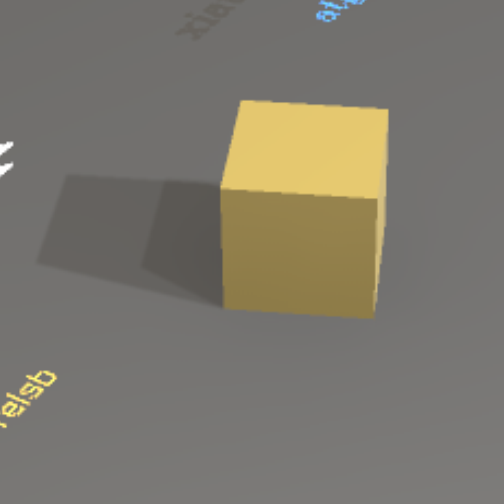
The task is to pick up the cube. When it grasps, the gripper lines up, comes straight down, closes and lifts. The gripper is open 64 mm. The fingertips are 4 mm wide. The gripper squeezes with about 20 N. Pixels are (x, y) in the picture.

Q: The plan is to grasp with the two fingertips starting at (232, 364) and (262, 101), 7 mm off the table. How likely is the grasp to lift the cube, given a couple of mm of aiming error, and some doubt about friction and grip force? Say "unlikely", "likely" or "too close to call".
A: likely
